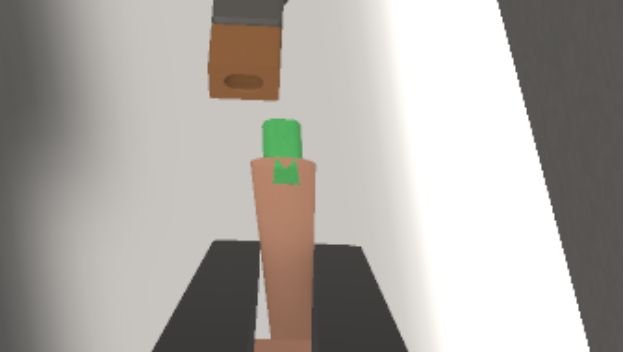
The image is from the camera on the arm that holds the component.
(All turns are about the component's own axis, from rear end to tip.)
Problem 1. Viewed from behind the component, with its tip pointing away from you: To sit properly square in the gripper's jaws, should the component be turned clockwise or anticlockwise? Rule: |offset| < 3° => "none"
anticlockwise
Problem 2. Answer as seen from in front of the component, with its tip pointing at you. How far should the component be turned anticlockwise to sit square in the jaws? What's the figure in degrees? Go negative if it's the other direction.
-9.7
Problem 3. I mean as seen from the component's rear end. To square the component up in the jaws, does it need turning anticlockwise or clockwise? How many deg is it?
9.7° anticlockwise
